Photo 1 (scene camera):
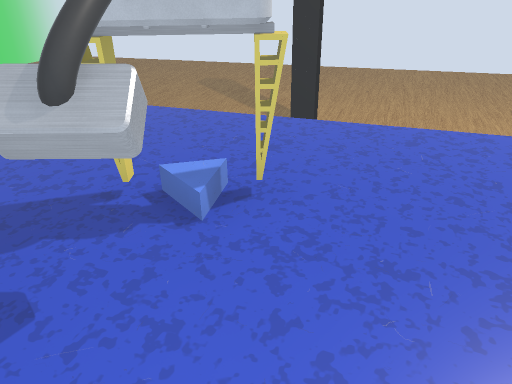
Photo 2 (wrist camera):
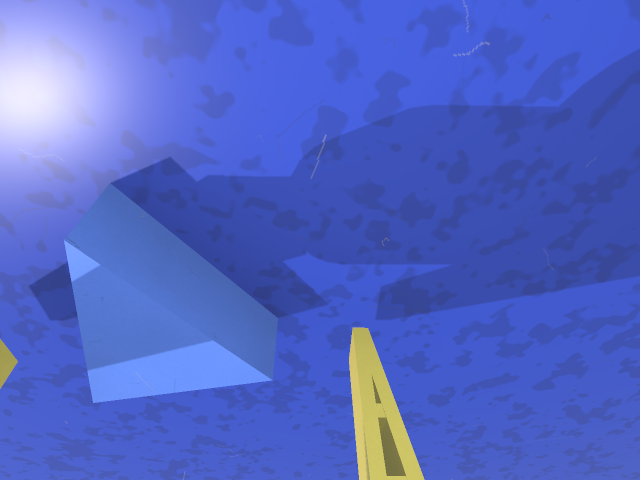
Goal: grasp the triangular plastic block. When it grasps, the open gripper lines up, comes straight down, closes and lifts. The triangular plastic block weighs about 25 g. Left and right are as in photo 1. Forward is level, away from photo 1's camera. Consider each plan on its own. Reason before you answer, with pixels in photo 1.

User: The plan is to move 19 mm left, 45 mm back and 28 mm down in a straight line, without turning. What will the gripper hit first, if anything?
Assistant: Path of the gripper's tip: [193, 176] to [159, 242]
Height above the table: 12 mm to -16 mm
After 25 mm, a finger hits the table at [110, 210].
Answer: The table

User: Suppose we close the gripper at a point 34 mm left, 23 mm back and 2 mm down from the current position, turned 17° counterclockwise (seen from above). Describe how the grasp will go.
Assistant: Open fingertips: [68, 204] and [207, 183]
Their height above the table: 10 mm
Way in: a finger hits the triangular plastic block at [213, 173].
Answer: A finger hits the triangular plastic block on the way in.

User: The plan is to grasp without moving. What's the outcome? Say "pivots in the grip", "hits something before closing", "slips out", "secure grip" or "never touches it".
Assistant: Open fingertips: [131, 177] and [256, 175]
Their height above the table: 12 mm
Way in: clear.
The fingers overlap it by 9 mm from their tips.
Width at the pads: 47 mm
Once gripped, the pads press on it about 5° from head-on.
Weight: about 25 g
Center of mass: [196, 183], 11 mm horizontally from the middle of where it's gripped
The pads can hold that.
Answer: secure grip
